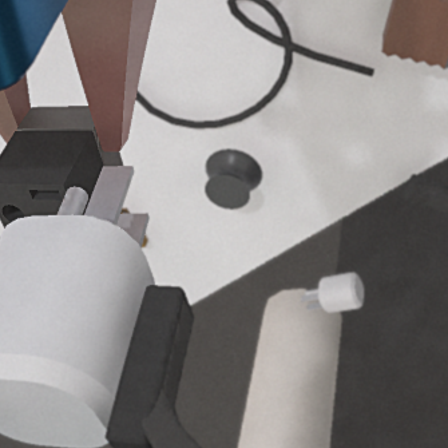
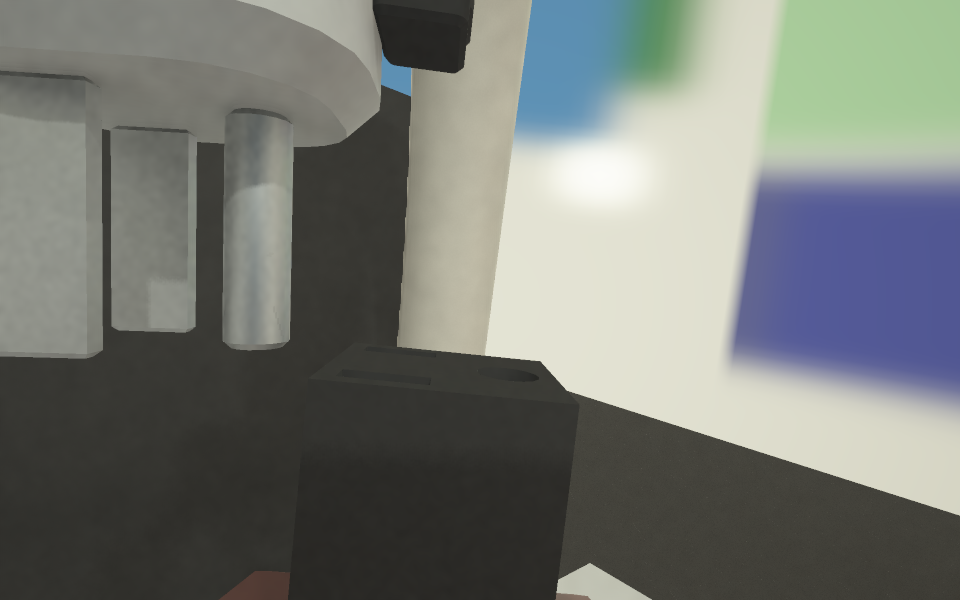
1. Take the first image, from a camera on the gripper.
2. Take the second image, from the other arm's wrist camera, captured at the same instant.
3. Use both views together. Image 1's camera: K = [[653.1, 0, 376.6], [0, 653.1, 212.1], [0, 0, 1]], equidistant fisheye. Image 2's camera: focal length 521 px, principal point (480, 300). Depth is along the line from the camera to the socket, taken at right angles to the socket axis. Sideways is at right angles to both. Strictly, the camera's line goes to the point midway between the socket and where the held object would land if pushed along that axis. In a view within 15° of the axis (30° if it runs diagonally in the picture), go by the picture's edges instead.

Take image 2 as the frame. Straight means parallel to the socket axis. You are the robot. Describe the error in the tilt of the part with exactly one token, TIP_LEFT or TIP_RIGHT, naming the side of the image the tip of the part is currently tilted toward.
TIP_RIGHT
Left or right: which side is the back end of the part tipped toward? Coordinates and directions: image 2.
Left
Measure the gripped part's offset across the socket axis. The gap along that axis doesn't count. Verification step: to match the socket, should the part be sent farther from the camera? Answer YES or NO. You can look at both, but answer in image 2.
YES
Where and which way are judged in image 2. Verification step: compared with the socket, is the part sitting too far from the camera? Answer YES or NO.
NO
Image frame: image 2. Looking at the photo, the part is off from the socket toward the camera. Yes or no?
Yes
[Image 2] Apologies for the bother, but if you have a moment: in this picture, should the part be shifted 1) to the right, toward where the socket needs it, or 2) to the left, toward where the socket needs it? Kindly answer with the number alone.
1
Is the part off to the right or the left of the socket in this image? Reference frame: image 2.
The left
